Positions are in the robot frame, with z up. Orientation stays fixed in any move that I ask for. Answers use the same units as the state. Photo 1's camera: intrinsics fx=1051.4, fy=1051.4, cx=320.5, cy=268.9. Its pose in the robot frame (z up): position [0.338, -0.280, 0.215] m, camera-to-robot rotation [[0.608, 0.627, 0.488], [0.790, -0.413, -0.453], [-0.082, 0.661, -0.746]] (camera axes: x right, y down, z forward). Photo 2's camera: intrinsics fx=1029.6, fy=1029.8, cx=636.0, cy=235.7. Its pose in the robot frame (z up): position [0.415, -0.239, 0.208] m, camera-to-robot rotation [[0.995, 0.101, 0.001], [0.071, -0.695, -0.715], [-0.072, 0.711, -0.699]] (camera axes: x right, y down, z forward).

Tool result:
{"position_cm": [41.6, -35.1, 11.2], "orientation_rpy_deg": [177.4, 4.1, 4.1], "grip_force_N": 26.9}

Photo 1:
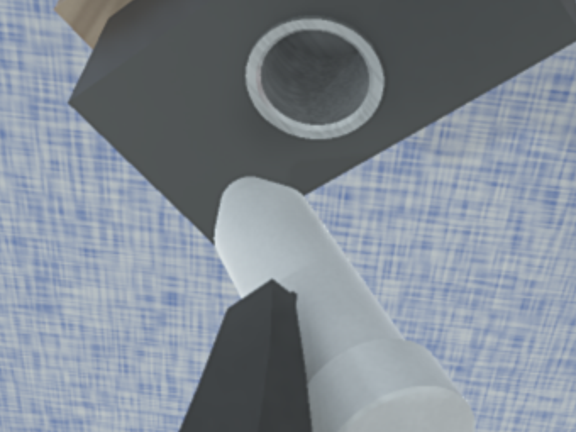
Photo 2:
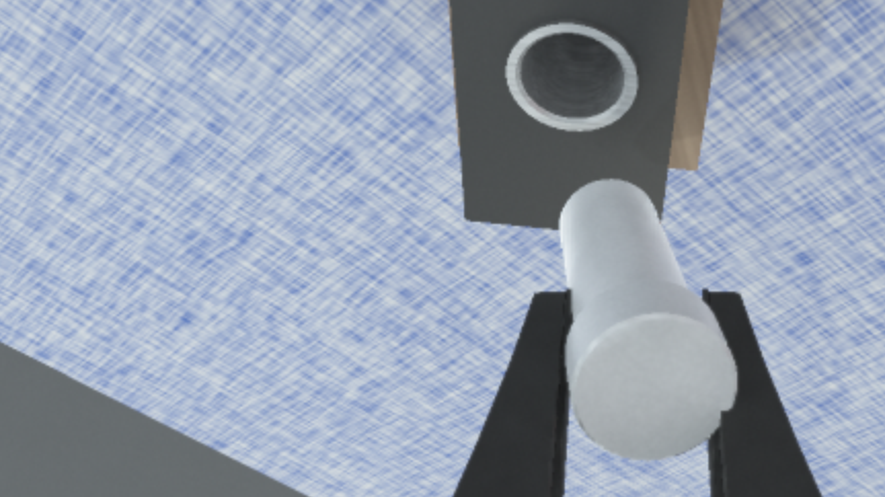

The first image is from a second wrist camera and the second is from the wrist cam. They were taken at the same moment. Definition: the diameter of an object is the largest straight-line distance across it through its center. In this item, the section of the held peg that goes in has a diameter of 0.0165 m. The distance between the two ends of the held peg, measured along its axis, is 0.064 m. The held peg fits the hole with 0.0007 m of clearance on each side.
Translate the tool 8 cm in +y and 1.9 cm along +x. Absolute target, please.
[43.5, -27.1, 11.2]

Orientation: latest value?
[177.4, 4.1, 4.1]
